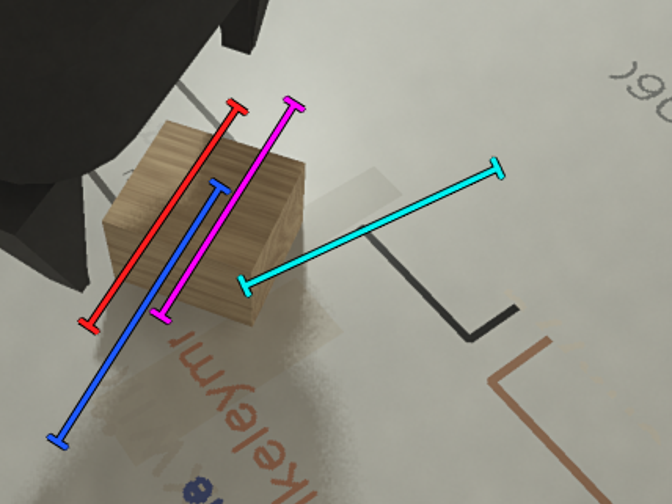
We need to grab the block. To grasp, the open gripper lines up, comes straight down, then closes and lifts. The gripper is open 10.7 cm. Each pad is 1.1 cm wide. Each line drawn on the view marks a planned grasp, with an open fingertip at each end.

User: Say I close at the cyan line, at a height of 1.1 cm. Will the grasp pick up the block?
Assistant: No.
